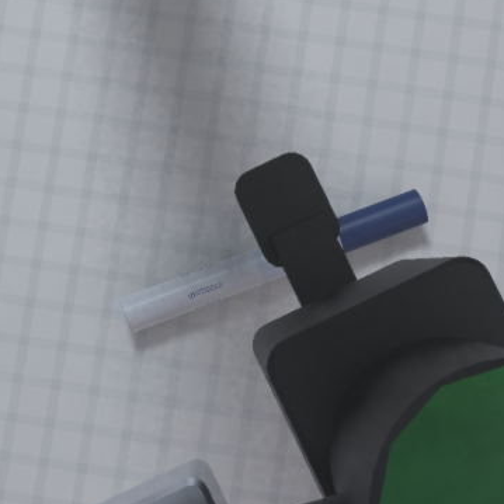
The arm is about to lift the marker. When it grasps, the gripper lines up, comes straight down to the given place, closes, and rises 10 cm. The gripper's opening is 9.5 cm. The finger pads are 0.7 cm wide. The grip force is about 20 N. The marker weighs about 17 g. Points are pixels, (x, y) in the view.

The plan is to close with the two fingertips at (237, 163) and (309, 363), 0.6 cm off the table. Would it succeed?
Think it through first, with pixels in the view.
Way in: clear.
The fingers overlap it by 1.0 cm from their tips.
Width at the pads: 1.5 cm
Once gripped, the pads press on it head-on.
Weight: about 17 g
Center of mass: (274, 260), 0.1 cm horizontally from the middle of where it's gripped
The pads can hold that.
Answer: Yes
